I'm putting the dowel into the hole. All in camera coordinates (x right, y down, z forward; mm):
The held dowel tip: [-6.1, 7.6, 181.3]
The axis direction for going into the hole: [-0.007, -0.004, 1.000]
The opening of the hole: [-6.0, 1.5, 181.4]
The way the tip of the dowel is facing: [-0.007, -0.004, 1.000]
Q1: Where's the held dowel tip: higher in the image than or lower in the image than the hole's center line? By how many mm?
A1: 6.1 mm lower

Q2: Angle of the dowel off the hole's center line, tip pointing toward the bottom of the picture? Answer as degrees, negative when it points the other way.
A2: 0

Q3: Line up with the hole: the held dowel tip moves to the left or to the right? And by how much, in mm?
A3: 0.2 mm right
